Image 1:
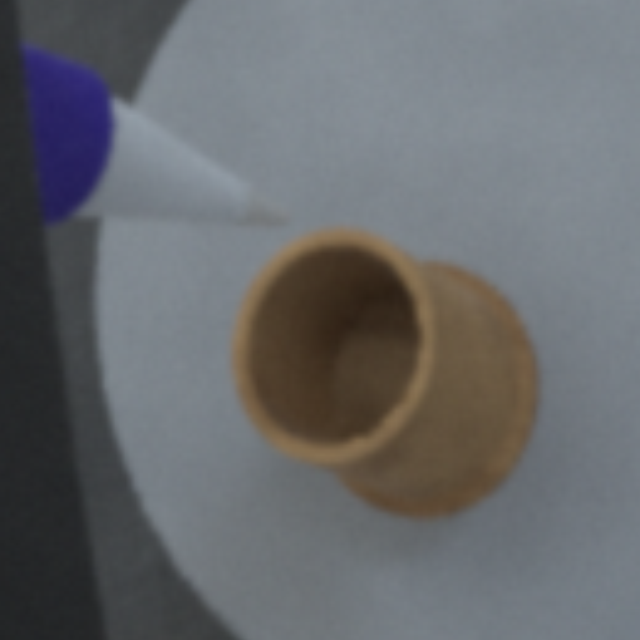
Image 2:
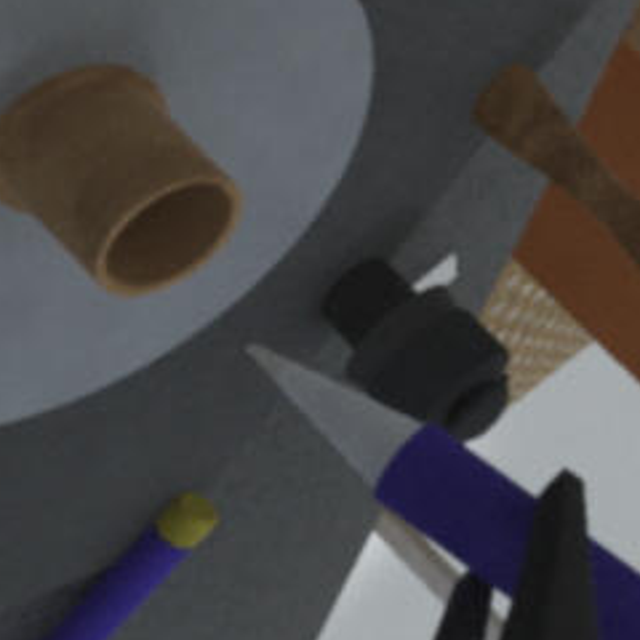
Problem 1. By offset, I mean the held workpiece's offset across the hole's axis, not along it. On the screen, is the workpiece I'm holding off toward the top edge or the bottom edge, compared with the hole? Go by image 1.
top
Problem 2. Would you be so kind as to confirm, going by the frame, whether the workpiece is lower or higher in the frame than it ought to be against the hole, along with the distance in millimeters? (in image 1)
Higher, 9 mm
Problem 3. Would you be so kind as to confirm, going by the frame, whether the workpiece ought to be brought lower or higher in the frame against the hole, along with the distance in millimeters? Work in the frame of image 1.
Lower, 9 mm
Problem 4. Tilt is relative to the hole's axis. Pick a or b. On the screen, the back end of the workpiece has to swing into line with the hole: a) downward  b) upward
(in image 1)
b
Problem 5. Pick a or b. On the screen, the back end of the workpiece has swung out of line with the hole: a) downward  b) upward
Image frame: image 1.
a
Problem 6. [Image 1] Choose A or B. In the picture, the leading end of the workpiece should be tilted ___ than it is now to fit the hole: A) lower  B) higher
A
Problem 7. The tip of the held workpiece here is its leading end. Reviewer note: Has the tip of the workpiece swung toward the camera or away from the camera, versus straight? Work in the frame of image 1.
The tip has swung 7° toward the camera.
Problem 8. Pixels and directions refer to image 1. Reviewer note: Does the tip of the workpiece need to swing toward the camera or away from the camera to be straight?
The tip needs to swing 7° away from the camera.
